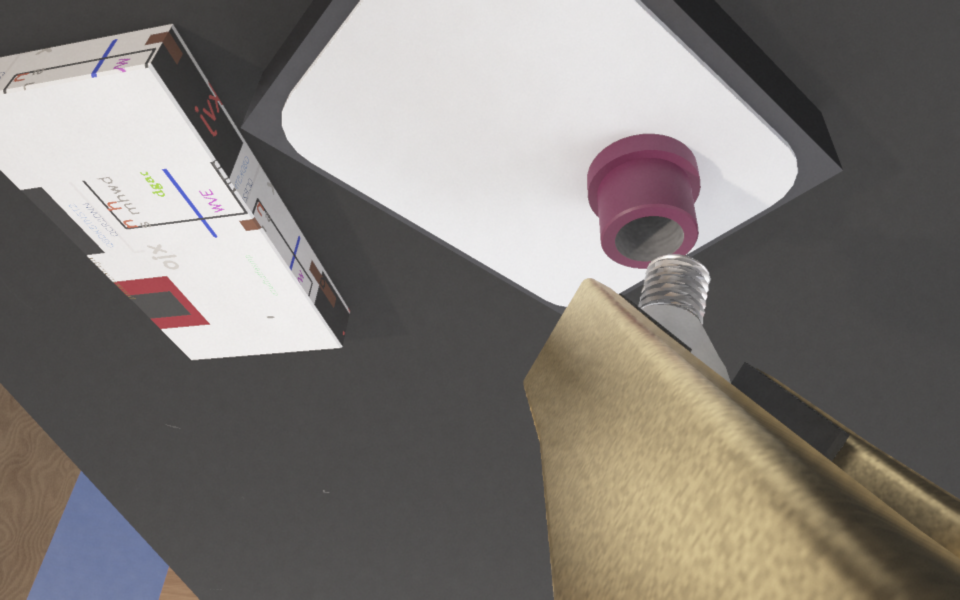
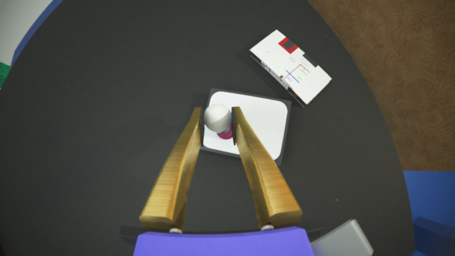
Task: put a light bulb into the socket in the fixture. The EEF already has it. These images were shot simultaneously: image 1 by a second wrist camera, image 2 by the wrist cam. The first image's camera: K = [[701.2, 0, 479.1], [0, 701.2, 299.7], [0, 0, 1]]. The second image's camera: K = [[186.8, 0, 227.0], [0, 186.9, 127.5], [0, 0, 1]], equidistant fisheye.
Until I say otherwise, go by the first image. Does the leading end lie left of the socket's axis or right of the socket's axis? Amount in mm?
right, 5 mm
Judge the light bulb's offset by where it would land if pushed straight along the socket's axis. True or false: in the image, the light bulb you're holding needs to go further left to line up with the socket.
True
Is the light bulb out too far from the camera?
Yes
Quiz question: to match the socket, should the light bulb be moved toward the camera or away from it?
Toward it
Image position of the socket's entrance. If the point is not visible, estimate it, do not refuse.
(649, 239)
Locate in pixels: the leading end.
(678, 272)
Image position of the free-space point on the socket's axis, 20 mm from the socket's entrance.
(659, 323)
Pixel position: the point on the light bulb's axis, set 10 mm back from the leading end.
(669, 315)
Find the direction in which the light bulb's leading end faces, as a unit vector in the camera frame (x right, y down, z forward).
[0.30, -0.80, 0.52]
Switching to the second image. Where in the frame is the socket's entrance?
(223, 127)
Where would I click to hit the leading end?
(217, 127)
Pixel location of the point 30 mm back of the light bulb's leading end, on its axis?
(217, 116)
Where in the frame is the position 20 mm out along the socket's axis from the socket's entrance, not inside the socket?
(220, 124)
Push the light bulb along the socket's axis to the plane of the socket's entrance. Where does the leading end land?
(219, 129)
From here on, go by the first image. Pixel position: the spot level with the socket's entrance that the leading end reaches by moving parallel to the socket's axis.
(673, 243)
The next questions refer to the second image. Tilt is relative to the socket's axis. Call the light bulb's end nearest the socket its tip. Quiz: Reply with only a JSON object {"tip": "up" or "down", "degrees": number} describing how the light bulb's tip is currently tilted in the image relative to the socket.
{"tip": "down", "degrees": 10}
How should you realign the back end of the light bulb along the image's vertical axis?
Tilt it down
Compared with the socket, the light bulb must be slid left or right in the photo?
Right
